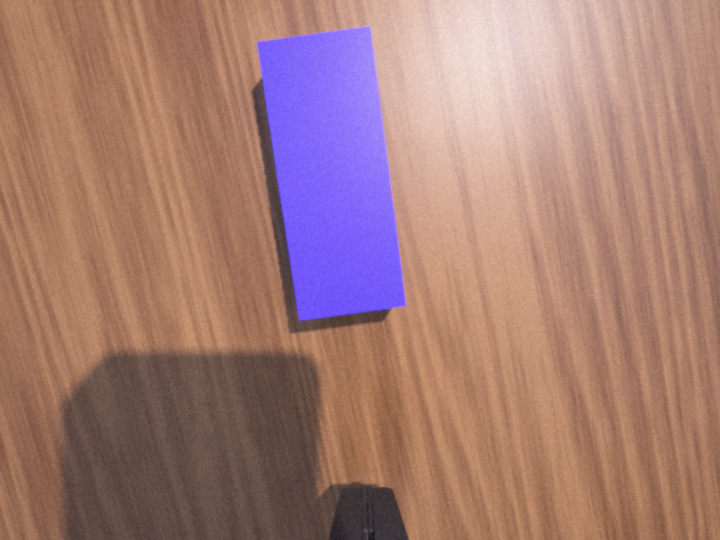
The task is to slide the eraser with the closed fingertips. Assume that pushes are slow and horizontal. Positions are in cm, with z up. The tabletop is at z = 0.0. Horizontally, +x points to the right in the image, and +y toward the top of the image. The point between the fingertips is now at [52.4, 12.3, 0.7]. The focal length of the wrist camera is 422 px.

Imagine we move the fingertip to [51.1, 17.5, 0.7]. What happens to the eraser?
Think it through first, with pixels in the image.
The push goes from [366, 497] to [305, 271].
In the image, it goes mostly up.
The center of mass is at [335, 181].
The push's line passes left of the center of mass.
Pushing up, left of the center of mass, turns it clockwise.
Answer: It slides, and turns clockwise by about 10° (seen from above).

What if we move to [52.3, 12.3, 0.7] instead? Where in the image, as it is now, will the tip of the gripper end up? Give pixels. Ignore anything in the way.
[362, 497]
